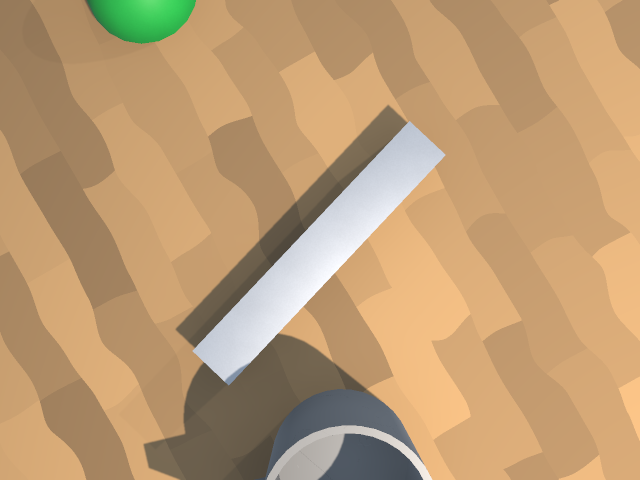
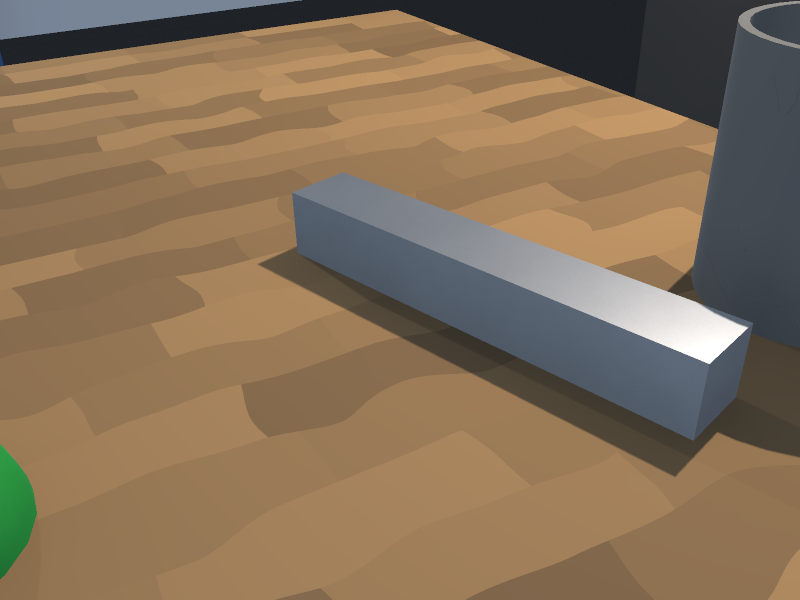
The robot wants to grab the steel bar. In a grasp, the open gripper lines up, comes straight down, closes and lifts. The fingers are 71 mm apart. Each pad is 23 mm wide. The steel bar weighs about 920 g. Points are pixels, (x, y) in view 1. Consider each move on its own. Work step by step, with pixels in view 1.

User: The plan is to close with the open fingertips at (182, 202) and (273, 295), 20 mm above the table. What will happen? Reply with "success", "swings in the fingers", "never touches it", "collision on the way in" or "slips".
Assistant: Way in: a finger hits the steel bar at (258, 312).
Answer: collision on the way in

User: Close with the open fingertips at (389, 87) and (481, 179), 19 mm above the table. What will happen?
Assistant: Way in: clear.
The fingers overlap it by 7 mm from their tips.
Width at the pads: 26 mm
Once gripped, the pads press on it head-on.
Weight: about 920 g
Center of mass: (319, 252), 83 mm horizontally from the middle of where it's gripped
That's more twist than the pads can resist.
Answer: It swings in the fingers, since they grip too far from its center of mass.

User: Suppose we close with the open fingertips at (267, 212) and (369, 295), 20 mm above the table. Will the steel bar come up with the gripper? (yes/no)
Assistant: Way in: clear.
The fingers overlap it by 6 mm from their tips.
Width at the pads: 27 mm
Once gripped, the pads press on it head-on.
Weight: about 920 g
Center of mass: (319, 252), 1 mm horizontally from the middle of where it's gripped
The pads can hold that.
Answer: yes

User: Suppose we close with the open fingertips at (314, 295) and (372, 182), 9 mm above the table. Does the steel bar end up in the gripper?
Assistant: Way in: a finger hits the steel bar at (394, 188).
Answer: No.

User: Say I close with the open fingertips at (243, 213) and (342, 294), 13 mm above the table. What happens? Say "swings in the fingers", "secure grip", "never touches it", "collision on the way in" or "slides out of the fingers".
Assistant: Way in: clear.
The fingers overlap it by 13 mm from their tips.
Width at the pads: 27 mm
Once gripped, the pads press on it head-on.
Weight: about 920 g
Center of mass: (319, 252), 10 mm horizontally from the middle of where it's gripped
The pads can hold that.
Answer: secure grip
